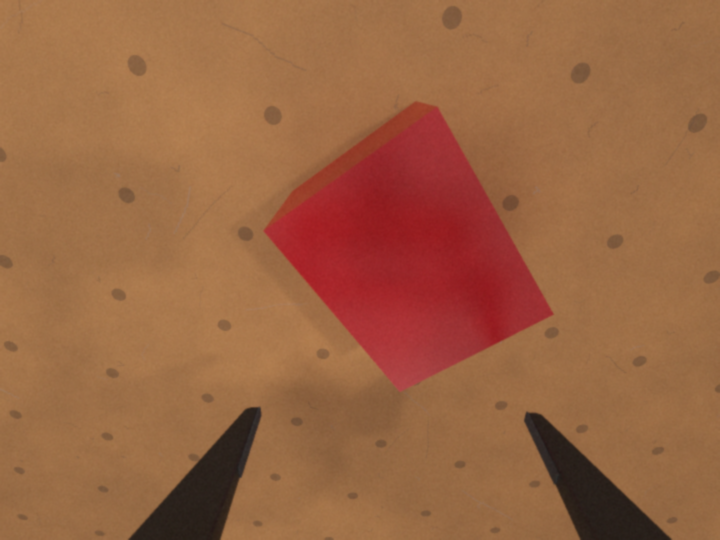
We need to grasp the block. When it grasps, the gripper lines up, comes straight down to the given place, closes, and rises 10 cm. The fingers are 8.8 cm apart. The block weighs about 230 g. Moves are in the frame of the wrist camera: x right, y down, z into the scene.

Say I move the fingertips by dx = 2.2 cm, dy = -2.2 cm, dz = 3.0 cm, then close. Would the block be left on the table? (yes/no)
yes

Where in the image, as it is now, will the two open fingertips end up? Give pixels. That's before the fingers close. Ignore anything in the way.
(333, 331) and (547, 335)

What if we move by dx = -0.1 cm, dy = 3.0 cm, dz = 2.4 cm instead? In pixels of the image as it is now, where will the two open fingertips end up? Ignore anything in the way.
(275, 462) and (496, 466)

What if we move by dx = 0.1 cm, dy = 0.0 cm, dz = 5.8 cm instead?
(295, 366) and (475, 369)

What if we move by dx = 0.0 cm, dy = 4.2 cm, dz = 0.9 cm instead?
(267, 517) and (513, 523)
